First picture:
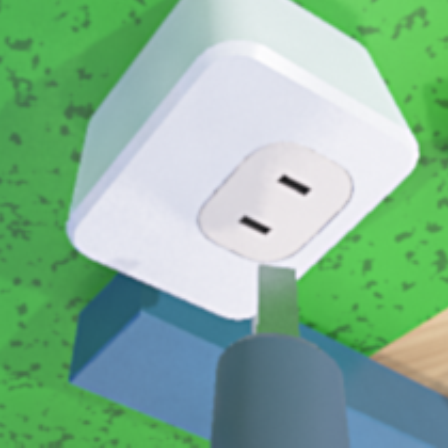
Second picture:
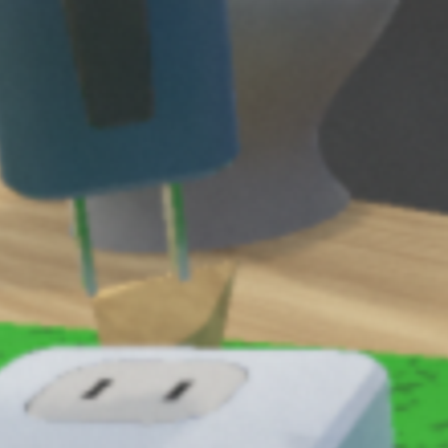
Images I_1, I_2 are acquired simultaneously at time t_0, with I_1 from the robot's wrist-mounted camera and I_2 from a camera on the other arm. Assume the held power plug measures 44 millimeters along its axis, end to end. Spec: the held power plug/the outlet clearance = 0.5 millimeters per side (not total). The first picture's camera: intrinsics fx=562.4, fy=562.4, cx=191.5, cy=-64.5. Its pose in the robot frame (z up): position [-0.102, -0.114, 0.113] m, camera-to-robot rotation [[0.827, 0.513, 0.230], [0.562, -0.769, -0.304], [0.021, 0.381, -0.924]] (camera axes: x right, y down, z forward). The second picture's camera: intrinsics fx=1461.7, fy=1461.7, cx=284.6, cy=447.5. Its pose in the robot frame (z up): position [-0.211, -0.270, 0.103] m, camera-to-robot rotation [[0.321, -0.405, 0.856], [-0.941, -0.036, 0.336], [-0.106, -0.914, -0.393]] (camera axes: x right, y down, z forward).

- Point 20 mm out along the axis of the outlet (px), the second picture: (116, 254)
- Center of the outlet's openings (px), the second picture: (137, 389)
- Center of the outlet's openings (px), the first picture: (274, 205)
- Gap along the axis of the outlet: 17 mm
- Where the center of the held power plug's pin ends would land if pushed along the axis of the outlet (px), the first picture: (260, 212)

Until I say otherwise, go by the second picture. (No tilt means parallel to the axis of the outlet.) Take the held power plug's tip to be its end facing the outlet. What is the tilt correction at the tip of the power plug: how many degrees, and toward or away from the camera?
8.3° toward the camera
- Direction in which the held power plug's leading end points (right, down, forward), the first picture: [0.13, -0.38, 0.92]
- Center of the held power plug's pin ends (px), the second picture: (135, 281)
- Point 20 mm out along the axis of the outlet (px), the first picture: (293, 306)
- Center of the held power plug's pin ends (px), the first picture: (273, 292)
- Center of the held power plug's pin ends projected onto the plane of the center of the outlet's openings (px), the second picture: (152, 393)
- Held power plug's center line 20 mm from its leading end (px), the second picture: (117, 140)
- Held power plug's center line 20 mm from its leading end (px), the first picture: (275, 432)

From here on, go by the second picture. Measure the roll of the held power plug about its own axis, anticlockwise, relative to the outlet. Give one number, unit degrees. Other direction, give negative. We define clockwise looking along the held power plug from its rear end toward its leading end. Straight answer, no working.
33.5

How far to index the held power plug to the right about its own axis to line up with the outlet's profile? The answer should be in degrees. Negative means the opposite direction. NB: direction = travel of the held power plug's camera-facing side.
-33.5
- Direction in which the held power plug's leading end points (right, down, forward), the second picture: [0.06, 0.85, 0.52]

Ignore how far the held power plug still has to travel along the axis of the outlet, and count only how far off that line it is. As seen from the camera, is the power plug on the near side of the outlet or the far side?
near

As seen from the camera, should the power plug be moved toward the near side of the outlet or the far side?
far

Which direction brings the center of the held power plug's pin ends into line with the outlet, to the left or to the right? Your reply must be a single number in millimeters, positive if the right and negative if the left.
-2

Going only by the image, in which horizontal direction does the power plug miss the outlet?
Rightward

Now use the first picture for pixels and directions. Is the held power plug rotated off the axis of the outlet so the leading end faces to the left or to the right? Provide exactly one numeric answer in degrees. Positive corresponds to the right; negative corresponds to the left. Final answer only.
8.3

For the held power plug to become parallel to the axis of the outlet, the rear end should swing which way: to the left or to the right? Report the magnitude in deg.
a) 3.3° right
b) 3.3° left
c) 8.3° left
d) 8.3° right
d
